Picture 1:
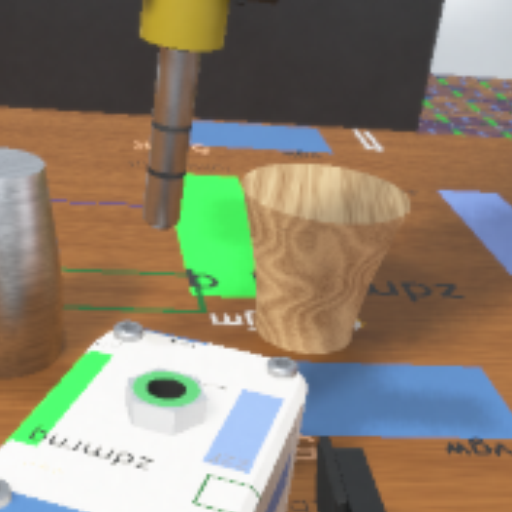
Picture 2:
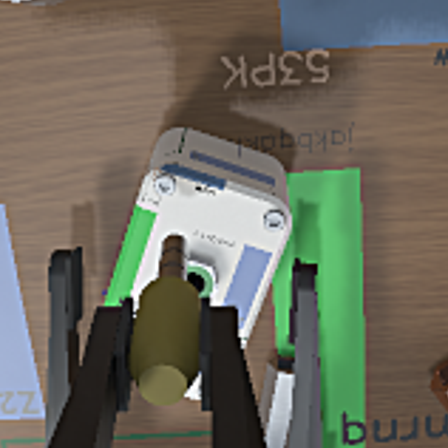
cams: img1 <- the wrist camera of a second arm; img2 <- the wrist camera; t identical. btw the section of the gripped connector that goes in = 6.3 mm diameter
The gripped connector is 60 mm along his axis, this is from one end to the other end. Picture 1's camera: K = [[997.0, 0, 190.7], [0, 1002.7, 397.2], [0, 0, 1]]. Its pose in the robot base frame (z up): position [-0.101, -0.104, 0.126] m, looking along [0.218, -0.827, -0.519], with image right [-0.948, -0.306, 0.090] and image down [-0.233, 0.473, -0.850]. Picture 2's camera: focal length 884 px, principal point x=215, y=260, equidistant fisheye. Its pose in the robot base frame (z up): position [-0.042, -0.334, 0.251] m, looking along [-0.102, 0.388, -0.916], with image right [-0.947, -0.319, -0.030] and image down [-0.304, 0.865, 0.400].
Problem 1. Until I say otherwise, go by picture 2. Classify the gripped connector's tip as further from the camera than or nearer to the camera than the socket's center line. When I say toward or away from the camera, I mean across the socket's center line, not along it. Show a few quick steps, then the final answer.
Picture 2: tip at x=175, y=245, socket at x=192, y=283
Picture 1: tip at x=160, y=224, socket at x=166, y=388
Let g be the gap along the axis, d the offset away from picture 2's camera, and s the offset to the right in picture 2
s ≈ -5.7 mm
In picture 2 it looks -8.4 mm out along the axis: 0.43 g + 0.9 d + 0.03 s = -8.4
In picture 1 it looks 27.3 mm out along the axis: 0.86 g - 0.51 d - 0.06 s = 27.3
Solving: g = 20.2 mm, d = -18.8 mm
Answer: Nearer
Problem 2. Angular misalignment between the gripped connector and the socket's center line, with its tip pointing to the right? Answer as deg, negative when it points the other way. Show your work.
Tip at x=175, y=245
50 mm back along its center line: x=165, y=356
If it were straight, that would be at x=155, y=352
The difference has a component of 10.3 px to the right
At about 5.56 px/mm, that's 10.3 / 5.56 = 1.9 mm
Its tail end leans asin(1.9 / 50) = 2° that way, so its tip points to the left
Answer: -2
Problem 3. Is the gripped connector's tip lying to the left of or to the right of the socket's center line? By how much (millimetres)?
Left, 5.7 mm
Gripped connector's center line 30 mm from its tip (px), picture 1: x=181, y=39
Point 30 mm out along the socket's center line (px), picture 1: x=182, y=212
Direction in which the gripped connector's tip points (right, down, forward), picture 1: [-0.12, 0.84, 0.53]
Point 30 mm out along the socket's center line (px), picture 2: x=185, y=339
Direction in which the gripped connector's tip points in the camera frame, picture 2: [-0.01, -0.42, 0.91]
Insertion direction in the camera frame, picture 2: [0.03, -0.40, 0.92]
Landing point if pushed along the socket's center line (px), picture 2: x=180, y=214
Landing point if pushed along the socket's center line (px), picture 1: x=151, y=331
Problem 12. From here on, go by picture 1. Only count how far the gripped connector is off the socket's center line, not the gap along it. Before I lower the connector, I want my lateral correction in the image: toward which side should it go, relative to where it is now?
The right.
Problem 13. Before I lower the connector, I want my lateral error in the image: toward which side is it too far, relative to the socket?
The left.
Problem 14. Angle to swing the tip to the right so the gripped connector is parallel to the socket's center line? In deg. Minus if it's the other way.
2
